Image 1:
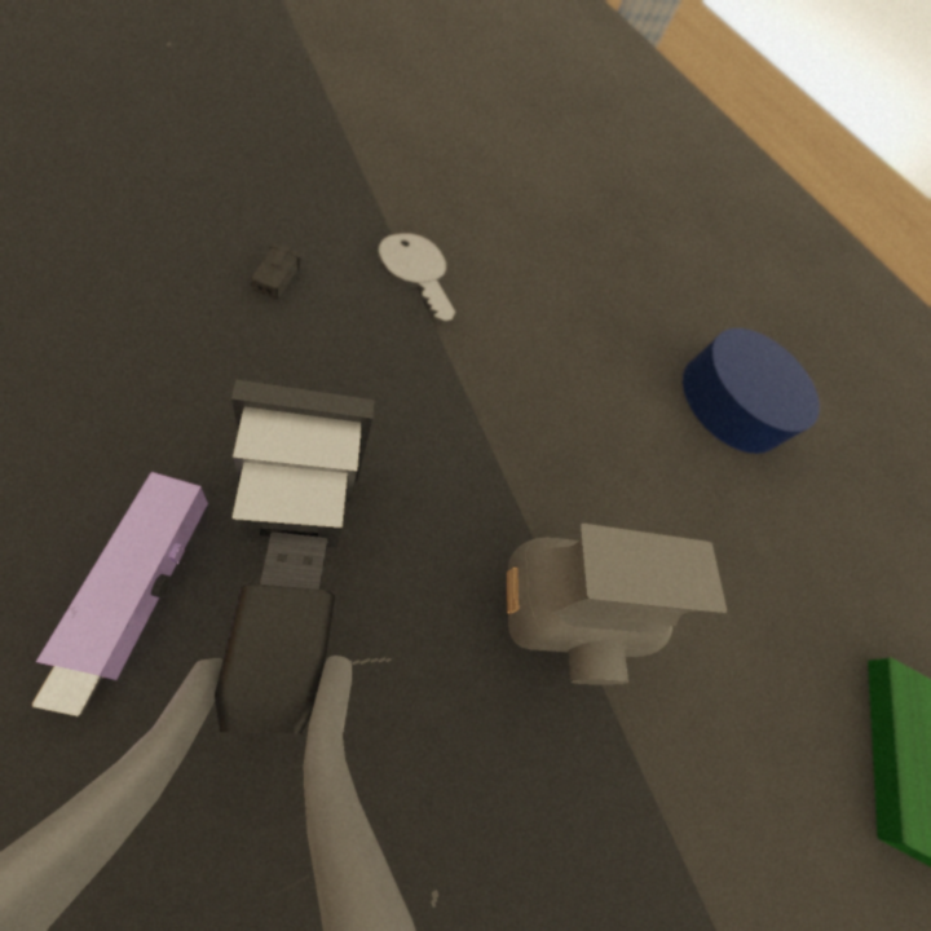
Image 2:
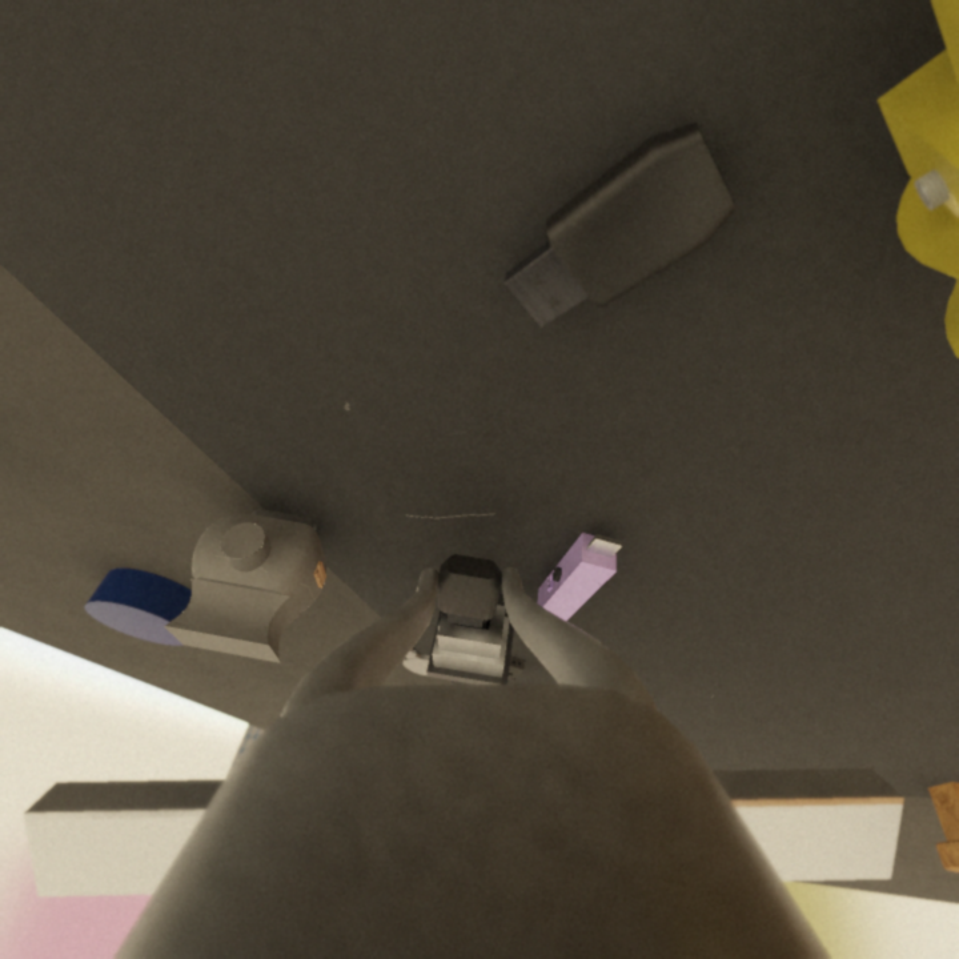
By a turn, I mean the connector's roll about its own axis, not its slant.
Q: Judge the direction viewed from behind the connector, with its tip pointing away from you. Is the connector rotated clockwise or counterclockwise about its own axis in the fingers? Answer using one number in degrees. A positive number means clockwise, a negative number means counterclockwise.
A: 9

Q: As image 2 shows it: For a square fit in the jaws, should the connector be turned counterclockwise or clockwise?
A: Counterclockwise
